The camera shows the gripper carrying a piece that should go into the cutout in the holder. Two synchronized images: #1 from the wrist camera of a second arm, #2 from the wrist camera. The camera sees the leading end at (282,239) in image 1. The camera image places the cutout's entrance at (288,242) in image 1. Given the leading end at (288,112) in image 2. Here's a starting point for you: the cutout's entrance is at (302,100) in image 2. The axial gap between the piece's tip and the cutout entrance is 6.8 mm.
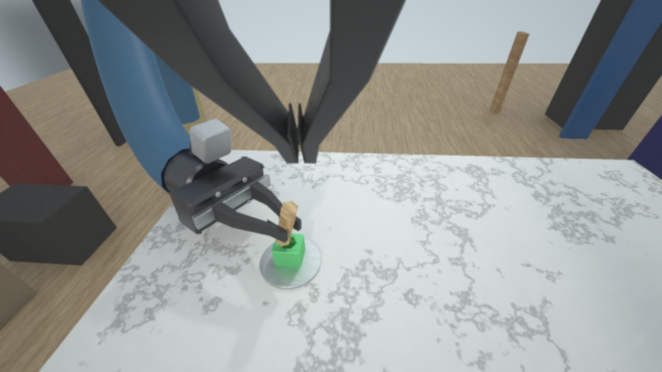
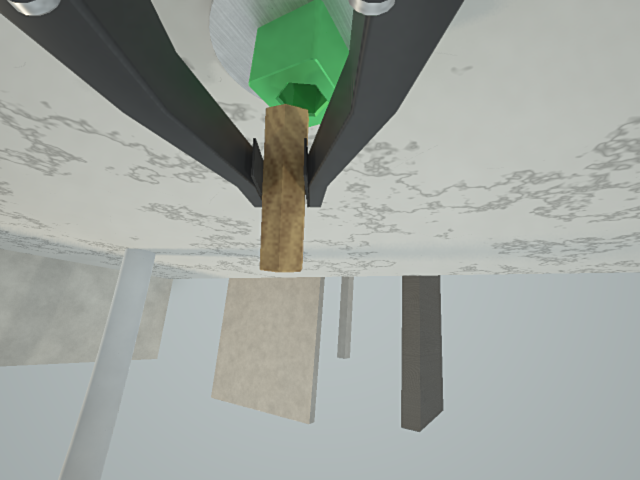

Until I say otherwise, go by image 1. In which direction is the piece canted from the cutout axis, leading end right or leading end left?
left
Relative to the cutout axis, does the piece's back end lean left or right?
right
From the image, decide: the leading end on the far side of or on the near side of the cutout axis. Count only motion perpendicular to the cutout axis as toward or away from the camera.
near side
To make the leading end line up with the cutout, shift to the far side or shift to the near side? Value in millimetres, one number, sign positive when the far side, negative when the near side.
1.0
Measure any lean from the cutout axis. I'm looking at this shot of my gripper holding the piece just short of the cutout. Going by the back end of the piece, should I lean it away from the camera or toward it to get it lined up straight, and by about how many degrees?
Away from the camera, 12°
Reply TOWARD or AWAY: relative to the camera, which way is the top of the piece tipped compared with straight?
TOWARD
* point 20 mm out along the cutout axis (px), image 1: (285,228)
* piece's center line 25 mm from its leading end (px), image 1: (285,225)
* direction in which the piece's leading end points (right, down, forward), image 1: [-0.24, 0.65, 0.72]
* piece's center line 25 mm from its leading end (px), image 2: (285,187)
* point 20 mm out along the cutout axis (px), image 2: (296,151)
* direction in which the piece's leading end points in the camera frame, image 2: [0.04, -1.00, -0.03]
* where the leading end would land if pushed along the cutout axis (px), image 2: (290,95)
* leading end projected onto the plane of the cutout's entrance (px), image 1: (283,244)
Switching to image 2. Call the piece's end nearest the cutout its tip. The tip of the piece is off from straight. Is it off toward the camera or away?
toward
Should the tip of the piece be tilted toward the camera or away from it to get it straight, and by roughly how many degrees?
Away from the camera, 17°
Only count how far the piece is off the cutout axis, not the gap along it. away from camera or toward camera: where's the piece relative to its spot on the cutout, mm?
toward camera, 1.5 mm
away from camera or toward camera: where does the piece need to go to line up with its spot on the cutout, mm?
away from camera, 1.5 mm
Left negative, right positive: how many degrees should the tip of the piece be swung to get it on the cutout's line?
4°
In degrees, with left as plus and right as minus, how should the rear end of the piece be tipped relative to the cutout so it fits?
+4°
